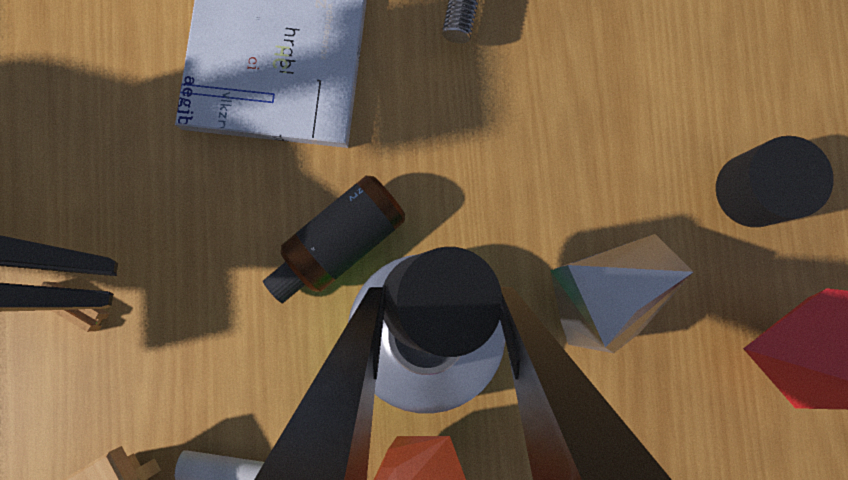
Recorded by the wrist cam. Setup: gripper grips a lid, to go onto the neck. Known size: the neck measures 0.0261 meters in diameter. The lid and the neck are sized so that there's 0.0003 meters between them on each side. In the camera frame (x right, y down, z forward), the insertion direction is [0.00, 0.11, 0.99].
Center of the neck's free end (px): [427, 335]
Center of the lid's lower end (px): [427, 301]
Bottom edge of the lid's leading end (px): [427, 350]
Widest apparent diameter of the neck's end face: 77 px
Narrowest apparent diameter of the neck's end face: 76 px
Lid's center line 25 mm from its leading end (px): [450, 301]
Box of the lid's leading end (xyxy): [380, 253, 472, 350]
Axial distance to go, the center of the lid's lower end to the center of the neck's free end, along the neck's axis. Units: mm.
Can't tell exactly from nearly end-on: about 0 to 13 mm. A side view would settle it.
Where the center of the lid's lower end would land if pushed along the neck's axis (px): [427, 301]
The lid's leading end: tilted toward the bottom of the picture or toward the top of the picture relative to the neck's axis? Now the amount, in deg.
0°
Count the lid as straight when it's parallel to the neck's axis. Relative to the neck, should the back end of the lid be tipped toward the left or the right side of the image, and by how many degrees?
Toward the left side, 14 degrees
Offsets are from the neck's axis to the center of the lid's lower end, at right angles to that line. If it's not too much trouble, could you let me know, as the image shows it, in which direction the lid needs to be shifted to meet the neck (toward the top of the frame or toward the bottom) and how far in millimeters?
Toward the bottom of the frame, 11 mm
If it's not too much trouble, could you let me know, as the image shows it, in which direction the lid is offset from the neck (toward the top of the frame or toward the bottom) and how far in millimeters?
Toward the top of the frame, 11 mm
